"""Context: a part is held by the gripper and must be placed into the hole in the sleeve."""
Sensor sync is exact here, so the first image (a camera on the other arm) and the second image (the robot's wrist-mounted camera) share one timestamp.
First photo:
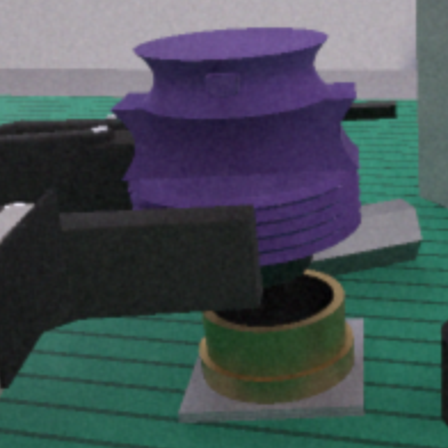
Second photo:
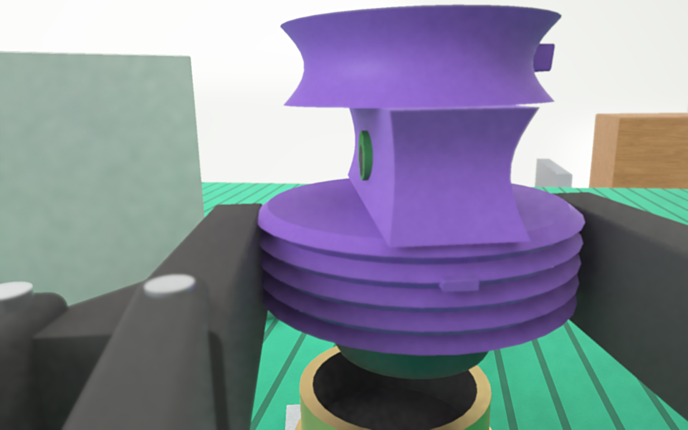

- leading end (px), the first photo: [255, 265]
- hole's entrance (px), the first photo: [272, 297]
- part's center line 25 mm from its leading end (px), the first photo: [246, 175]
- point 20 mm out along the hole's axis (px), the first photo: [266, 230]
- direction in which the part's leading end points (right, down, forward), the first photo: [0.05, 0.92, 0.40]
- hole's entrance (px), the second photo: [393, 380]
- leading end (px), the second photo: [410, 338]
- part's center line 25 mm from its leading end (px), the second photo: [412, 215]
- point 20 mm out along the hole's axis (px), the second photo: [394, 290]
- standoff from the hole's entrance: 11.2 mm
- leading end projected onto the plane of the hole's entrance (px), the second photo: [410, 389]
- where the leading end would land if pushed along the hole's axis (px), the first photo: [259, 302]

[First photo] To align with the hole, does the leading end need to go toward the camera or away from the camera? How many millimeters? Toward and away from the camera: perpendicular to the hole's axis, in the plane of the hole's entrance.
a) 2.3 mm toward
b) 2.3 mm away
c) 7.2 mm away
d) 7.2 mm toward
b

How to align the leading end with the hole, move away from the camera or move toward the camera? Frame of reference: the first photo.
away
